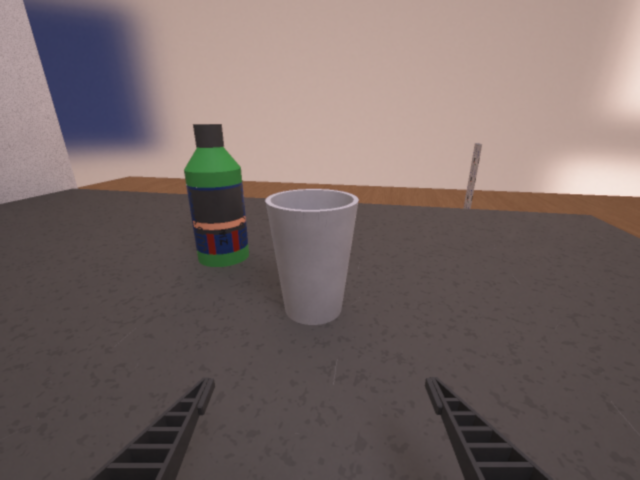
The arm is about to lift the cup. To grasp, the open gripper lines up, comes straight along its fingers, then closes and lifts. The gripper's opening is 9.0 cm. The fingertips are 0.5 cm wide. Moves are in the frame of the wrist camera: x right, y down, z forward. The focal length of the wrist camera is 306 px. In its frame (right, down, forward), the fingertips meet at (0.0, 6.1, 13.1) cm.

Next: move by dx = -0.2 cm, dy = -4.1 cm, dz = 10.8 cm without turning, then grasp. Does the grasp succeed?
Yes.

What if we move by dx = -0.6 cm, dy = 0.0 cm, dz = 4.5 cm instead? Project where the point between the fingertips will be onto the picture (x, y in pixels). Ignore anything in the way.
(310, 345)

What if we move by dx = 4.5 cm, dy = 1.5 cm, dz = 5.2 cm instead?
(395, 365)

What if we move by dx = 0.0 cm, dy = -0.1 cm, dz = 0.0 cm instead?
(319, 379)

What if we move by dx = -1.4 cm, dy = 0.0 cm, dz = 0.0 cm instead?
(286, 381)

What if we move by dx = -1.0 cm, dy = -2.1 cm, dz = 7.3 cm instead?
(304, 299)

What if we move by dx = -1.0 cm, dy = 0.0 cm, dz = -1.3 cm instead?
(293, 397)

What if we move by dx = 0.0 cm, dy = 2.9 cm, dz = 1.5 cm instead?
(319, 427)

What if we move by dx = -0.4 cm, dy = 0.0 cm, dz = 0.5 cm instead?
(310, 375)
